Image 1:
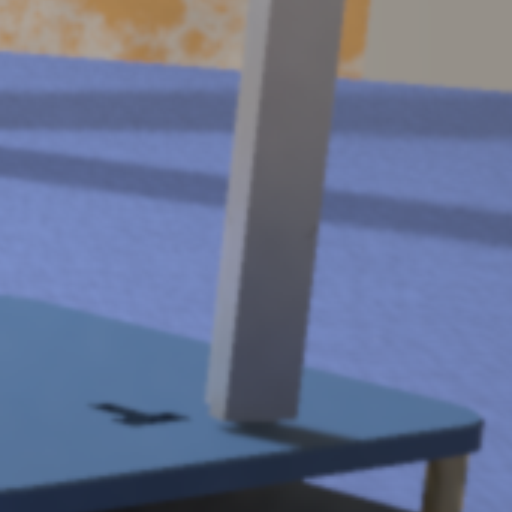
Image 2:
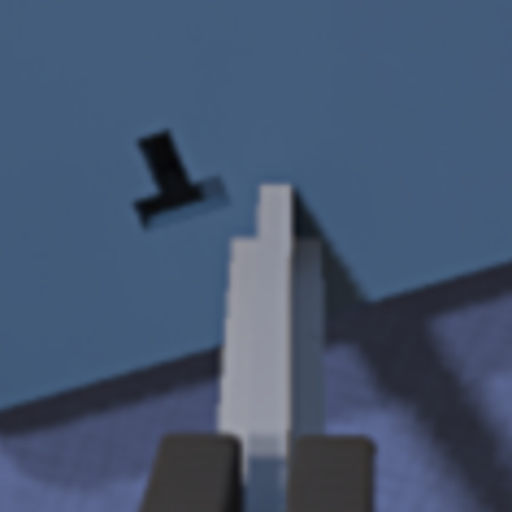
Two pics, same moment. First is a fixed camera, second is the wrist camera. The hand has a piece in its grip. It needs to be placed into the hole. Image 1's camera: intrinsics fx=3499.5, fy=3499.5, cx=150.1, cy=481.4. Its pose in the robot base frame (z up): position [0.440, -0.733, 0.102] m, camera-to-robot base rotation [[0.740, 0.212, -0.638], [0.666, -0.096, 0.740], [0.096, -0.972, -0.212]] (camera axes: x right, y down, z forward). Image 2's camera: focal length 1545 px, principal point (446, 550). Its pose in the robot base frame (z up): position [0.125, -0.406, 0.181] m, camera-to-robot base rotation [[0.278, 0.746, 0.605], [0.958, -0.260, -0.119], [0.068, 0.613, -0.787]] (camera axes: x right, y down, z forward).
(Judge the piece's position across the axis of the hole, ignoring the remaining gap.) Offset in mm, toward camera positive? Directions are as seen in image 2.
-3.3 mm
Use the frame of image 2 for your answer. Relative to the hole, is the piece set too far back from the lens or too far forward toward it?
Too far back from the lens, 3.3 mm.
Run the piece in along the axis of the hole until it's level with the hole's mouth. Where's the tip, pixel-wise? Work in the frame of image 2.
(276, 220)
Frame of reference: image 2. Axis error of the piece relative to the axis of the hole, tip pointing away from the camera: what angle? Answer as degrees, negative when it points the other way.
0
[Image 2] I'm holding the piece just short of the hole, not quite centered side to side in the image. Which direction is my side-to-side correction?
Leftward.
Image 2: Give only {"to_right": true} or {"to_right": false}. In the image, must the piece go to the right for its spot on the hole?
{"to_right": false}
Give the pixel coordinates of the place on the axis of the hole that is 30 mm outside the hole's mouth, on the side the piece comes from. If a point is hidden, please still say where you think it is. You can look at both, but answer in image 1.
(156, 147)
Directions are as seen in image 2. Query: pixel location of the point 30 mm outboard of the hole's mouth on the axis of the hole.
(146, 315)
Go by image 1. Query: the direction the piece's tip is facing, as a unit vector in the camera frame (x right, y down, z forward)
[-0.10, 0.97, 0.21]
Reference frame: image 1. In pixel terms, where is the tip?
(238, 411)
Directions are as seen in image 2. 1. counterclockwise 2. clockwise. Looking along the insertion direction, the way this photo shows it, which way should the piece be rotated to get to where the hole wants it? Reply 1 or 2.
1
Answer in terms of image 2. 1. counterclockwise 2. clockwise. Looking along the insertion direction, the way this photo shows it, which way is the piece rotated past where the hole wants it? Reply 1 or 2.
2
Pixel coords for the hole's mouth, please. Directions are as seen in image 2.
(170, 177)
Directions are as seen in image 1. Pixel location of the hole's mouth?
(130, 413)
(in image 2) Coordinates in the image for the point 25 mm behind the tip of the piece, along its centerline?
(273, 342)
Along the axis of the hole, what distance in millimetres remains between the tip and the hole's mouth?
1.2 mm
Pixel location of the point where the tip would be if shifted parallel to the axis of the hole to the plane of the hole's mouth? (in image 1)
(237, 421)
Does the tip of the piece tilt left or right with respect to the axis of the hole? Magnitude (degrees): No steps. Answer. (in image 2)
0°
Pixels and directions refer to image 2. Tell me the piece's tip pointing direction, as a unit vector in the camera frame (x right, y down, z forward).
[-0.07, -0.62, 0.78]
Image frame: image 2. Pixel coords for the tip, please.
(276, 225)
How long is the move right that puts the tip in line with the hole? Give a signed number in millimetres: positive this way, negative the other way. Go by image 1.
-12.0
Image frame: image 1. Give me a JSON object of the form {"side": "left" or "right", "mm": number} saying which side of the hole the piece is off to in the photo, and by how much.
{"side": "right", "mm": 12.0}
